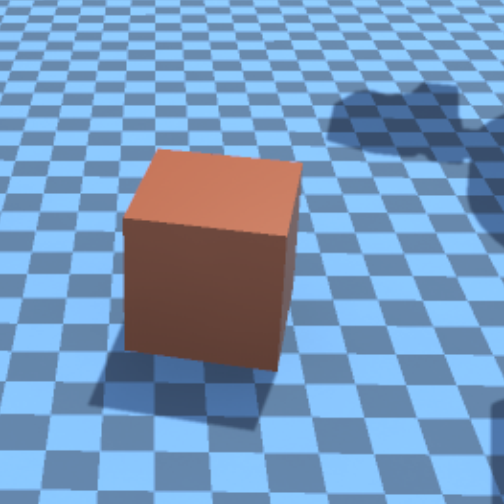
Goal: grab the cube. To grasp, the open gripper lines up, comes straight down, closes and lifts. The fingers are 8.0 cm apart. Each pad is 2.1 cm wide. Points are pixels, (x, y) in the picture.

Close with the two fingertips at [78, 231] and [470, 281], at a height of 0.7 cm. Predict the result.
It's held firmly, and lifts cleanly.
